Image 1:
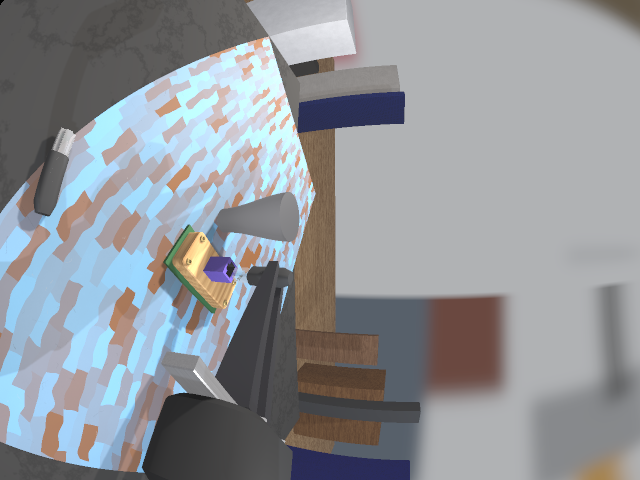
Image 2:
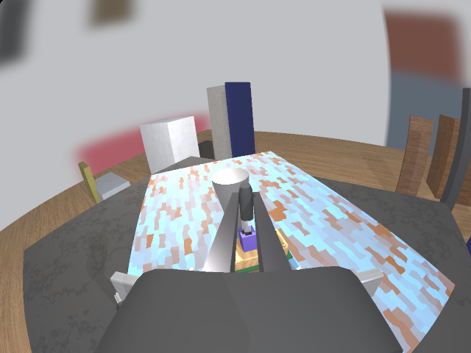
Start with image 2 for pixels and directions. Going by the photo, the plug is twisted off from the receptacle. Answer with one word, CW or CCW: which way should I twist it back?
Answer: CCW

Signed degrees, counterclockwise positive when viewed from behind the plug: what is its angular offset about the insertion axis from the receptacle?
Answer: -16

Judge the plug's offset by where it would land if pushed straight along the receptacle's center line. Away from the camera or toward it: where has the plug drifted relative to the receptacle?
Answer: Toward it

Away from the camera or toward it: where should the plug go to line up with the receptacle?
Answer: Away from it

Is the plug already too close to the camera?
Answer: Yes
